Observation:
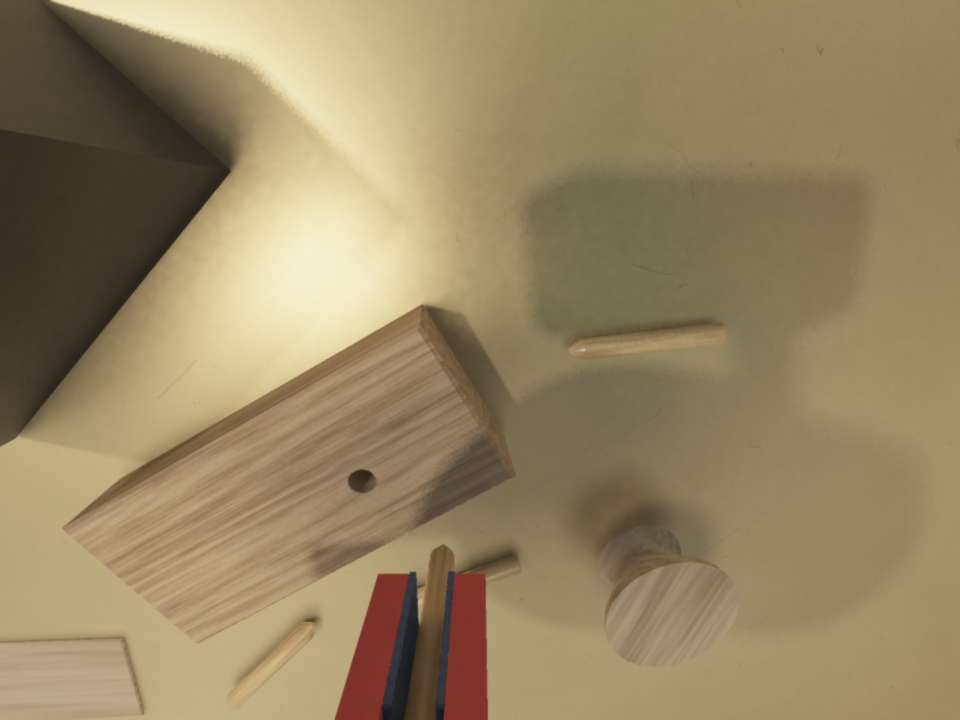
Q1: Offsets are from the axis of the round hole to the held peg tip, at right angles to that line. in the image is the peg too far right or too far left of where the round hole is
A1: too far right
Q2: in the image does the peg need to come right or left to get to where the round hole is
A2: left
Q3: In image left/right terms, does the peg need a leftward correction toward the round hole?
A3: Yes
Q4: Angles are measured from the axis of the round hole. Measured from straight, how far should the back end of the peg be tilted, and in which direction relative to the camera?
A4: 2°, away from the camera
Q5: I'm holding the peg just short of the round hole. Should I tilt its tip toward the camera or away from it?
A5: Toward the camera.
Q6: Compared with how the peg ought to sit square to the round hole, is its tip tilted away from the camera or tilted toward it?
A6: Away from the camera
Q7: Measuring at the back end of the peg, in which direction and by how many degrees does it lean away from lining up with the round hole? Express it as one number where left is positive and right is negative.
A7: +6°
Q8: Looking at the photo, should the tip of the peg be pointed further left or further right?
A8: It should be pointed further left.
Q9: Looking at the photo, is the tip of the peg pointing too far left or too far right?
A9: It's pointing too far right.
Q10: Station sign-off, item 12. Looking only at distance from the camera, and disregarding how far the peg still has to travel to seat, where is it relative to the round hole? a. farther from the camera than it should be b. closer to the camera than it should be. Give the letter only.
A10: a
